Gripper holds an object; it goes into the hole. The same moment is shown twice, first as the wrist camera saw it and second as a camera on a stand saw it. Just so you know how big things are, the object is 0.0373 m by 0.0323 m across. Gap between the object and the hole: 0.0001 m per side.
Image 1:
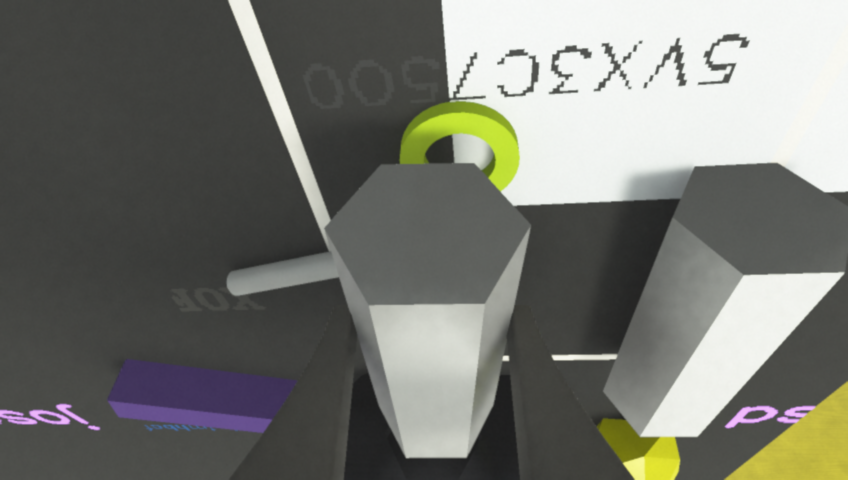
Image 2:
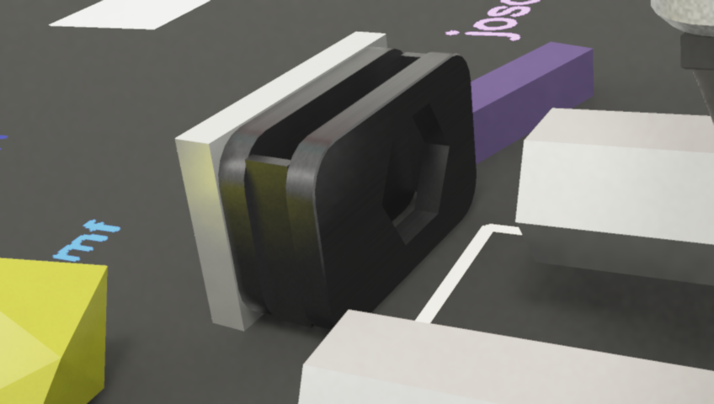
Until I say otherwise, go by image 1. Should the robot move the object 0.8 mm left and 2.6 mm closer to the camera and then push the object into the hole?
No. That move goes the wrong way. Tilt the object's rear end 3° farther from the camera, pivoting on its tip. Shift the object 0.8 mm left and 2.6 mm farther from the camera. Then push it straight in.

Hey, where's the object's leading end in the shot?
[436, 405]

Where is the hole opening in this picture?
[433, 434]

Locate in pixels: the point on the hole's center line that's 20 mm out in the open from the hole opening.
[433, 415]

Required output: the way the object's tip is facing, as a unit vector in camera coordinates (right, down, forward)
[0.02, 0.61, 0.80]

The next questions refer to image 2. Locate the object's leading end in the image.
[544, 185]

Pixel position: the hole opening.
[417, 174]

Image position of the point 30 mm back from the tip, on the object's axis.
[670, 196]

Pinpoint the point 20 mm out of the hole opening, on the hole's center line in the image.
[487, 184]

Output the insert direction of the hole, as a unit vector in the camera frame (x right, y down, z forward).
[-0.85, -0.15, 0.50]

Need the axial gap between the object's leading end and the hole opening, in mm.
35.3 mm

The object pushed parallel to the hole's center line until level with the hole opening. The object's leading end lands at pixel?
[415, 166]

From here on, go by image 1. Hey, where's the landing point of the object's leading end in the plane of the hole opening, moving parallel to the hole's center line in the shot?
[435, 441]
